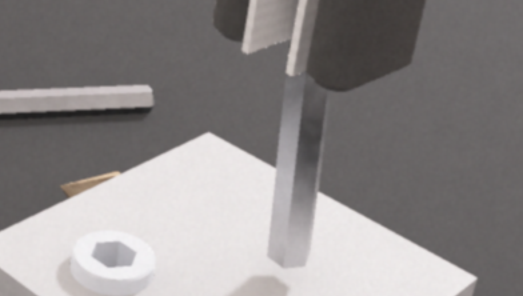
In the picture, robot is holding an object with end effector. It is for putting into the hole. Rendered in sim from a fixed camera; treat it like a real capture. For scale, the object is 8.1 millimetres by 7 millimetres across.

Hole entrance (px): [113, 254]
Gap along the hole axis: 0.5 mm
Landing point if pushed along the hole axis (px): [287, 259]
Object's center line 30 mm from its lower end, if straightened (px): [317, 112]
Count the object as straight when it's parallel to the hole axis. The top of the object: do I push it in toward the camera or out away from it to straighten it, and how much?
Out away from the camera, 5.3 degrees
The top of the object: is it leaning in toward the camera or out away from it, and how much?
In toward the camera, 5.3 degrees
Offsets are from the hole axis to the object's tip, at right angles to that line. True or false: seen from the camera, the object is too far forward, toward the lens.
False
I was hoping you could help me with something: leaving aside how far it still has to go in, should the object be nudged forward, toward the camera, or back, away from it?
forward
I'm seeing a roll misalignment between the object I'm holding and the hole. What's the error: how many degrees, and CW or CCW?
6.9° CW
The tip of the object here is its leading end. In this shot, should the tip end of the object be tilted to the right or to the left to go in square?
It should be tilted to the left.
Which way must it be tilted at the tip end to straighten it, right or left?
left
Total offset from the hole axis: 31.8 mm
